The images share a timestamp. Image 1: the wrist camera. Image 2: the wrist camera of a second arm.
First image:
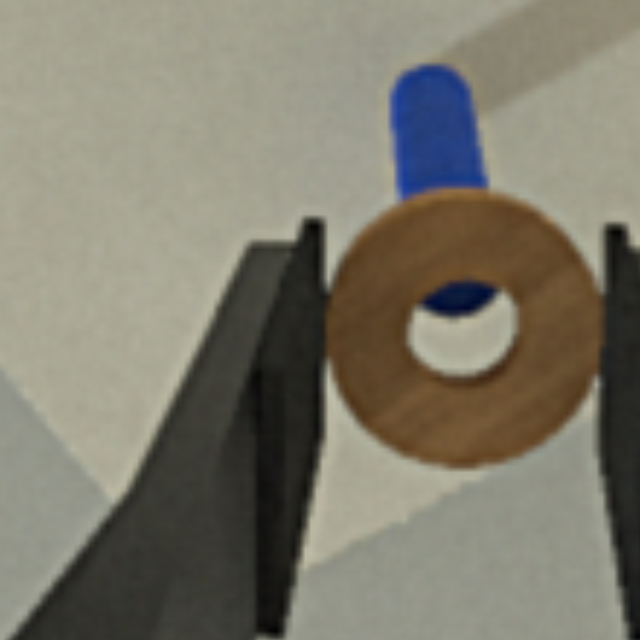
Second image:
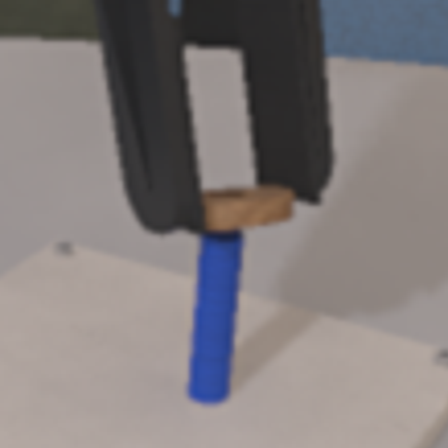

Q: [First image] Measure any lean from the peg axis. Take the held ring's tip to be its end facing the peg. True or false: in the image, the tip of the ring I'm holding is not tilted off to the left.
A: False
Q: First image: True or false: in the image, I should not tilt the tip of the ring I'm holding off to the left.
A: True
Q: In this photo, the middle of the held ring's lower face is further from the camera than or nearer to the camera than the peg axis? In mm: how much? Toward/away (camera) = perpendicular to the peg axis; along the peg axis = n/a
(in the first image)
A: Further, 2.3 mm
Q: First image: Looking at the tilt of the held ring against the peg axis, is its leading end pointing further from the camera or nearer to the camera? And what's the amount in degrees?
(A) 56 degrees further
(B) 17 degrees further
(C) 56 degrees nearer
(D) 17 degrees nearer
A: B
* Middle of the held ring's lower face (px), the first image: (460, 321)
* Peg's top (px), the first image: (455, 276)
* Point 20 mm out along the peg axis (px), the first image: (474, 411)
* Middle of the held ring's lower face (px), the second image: (231, 220)
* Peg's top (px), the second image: (222, 233)
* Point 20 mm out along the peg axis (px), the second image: (231, 129)
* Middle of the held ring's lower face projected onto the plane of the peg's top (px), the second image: (230, 237)
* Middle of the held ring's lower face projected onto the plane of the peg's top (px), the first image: (457, 300)
